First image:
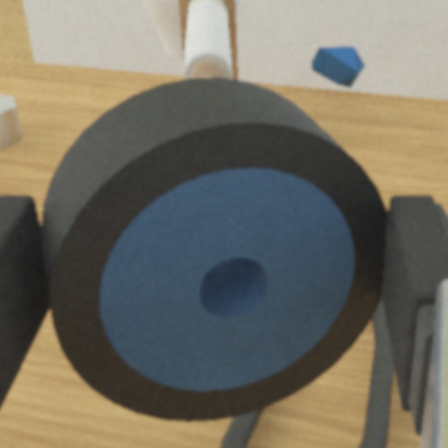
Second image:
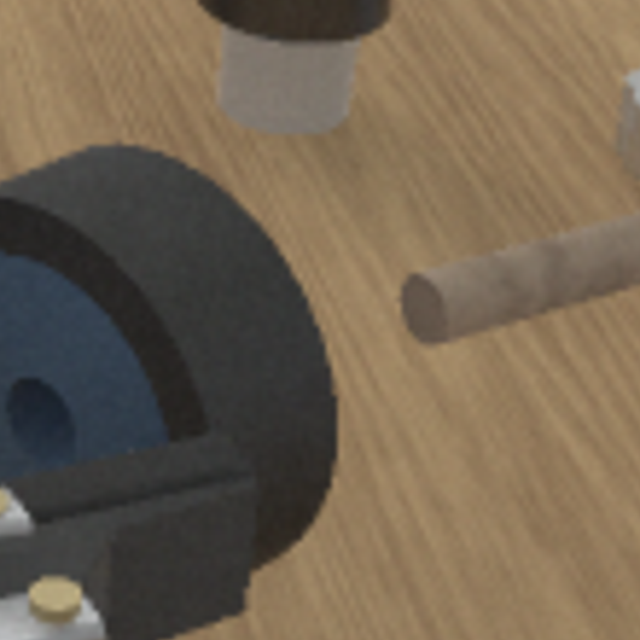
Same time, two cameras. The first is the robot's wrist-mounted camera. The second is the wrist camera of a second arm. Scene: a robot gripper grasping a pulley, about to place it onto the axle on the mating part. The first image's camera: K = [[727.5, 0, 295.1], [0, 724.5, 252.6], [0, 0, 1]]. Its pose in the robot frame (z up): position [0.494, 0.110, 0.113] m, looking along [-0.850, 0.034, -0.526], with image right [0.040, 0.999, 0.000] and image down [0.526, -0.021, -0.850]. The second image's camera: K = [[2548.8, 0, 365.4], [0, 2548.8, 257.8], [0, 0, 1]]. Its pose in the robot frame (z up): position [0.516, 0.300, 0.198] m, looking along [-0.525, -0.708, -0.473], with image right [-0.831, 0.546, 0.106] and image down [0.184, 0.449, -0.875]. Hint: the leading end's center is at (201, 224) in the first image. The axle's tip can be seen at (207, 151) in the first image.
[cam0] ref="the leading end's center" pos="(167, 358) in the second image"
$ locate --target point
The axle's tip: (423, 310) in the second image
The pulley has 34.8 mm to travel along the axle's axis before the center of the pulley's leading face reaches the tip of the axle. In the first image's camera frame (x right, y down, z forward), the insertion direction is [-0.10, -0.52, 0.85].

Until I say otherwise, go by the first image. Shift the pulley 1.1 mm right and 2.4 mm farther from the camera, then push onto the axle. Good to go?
No. Tilt the pulley's tail end 14° left, pivoting on its leading end. Then make that move, and slide it straight on.
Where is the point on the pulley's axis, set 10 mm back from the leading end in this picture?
(217, 255)
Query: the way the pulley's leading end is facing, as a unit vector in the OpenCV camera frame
[-0.34, -0.50, 0.80]
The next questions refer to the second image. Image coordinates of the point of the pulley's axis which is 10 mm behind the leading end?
(103, 391)
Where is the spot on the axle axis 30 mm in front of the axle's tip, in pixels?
(208, 371)
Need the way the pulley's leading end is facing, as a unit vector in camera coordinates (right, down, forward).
[0.62, -0.32, 0.71]
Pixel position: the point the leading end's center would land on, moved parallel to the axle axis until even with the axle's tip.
(420, 288)
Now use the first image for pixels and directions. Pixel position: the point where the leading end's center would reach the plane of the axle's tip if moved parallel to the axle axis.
(202, 140)
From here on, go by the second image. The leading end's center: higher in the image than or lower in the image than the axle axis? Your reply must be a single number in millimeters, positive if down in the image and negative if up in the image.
-2.5
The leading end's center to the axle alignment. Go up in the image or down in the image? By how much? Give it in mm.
2.5 mm down
